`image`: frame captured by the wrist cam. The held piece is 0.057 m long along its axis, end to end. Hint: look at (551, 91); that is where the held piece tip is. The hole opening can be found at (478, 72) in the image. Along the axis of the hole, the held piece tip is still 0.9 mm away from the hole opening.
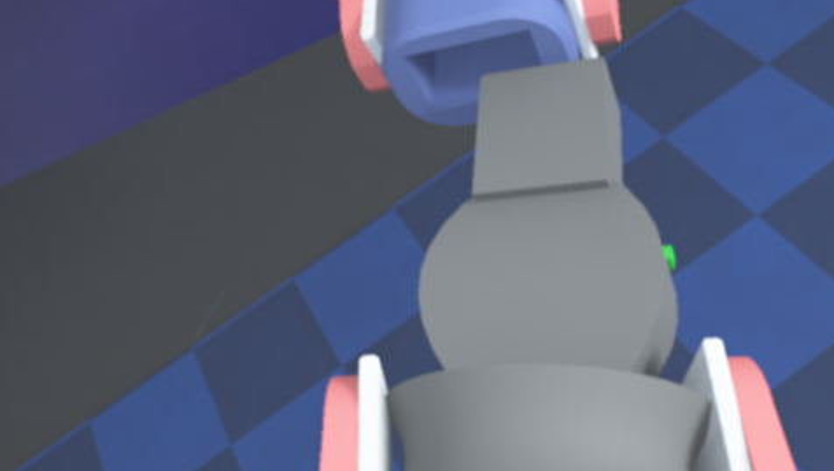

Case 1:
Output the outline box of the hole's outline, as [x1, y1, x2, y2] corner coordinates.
[403, 29, 550, 110]

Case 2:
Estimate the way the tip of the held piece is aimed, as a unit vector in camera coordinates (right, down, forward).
[0.09, -0.85, 0.52]

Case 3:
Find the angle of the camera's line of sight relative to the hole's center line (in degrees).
50

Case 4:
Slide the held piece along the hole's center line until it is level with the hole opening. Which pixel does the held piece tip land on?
(551, 85)

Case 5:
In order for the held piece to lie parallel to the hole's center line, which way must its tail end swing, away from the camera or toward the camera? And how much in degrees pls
1° toward

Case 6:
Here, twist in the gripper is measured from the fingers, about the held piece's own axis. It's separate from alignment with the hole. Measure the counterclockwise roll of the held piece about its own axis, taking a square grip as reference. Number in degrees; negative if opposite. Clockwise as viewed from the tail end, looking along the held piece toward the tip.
17

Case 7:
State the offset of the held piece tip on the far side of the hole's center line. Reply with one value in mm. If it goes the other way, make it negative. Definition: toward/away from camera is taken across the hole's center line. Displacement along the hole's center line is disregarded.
3.5

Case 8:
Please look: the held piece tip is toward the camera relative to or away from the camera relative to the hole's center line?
Away

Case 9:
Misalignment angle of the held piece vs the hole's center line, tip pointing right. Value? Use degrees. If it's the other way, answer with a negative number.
4

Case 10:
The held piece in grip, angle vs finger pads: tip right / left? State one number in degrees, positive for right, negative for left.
7

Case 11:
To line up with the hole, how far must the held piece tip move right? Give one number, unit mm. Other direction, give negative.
-9.5

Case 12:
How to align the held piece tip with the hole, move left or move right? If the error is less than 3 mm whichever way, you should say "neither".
Left

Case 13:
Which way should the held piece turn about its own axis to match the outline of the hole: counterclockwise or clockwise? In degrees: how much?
1° clockwise
